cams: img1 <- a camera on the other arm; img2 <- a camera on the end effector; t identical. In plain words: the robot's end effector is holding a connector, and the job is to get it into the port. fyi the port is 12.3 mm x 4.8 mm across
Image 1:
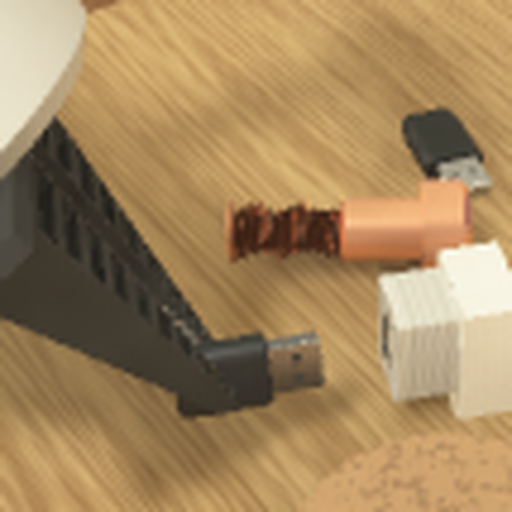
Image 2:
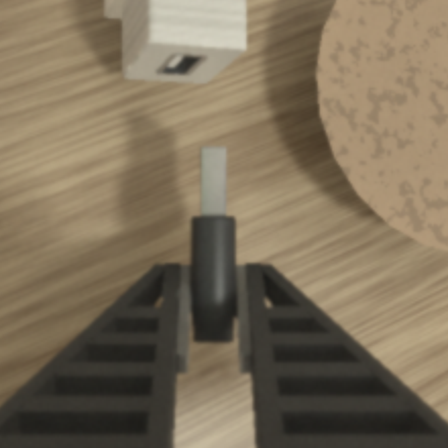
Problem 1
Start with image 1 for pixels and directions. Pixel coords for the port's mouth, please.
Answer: x=386, y=339
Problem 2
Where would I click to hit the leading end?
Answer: x=321, y=358
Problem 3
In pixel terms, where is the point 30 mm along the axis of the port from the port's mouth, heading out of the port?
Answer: x=258, y=361
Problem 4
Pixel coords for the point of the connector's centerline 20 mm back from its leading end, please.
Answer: x=233, y=374
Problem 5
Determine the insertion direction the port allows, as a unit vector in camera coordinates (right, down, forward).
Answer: [0.97, -0.16, 0.17]
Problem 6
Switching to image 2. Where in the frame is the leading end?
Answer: x=213, y=151
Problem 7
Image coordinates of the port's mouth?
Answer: x=180, y=65
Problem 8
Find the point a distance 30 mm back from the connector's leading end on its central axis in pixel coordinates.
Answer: x=213, y=319
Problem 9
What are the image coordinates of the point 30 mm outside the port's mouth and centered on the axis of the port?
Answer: x=182, y=226
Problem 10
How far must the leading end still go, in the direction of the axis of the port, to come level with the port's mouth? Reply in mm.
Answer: 17 mm
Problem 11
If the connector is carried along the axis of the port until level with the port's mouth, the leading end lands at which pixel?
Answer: x=211, y=62
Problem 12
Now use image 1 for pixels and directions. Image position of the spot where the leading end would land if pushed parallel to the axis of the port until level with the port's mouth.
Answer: x=392, y=346
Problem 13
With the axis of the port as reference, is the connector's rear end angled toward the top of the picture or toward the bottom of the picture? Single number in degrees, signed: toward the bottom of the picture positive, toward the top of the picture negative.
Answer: 1
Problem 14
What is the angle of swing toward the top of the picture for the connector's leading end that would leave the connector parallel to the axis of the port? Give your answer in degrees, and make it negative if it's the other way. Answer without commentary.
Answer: -1
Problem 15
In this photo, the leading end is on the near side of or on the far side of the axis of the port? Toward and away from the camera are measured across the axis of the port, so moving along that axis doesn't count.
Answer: Near side
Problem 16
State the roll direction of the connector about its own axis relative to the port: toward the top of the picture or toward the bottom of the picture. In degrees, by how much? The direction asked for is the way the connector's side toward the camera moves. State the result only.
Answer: Up, 17 degrees
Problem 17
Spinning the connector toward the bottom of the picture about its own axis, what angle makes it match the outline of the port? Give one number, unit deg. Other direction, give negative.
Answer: 17
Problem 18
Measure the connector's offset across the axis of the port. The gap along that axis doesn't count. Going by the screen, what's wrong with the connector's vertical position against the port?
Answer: It's low
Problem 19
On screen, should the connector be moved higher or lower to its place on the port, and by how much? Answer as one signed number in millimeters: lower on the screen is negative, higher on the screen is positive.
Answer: +2 mm
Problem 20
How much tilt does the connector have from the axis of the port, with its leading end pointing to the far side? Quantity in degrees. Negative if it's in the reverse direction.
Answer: -2
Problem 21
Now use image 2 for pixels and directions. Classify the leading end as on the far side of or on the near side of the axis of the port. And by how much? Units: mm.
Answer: Near side, 2 mm
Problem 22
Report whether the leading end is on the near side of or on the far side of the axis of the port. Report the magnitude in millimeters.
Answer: Near side, 2 mm
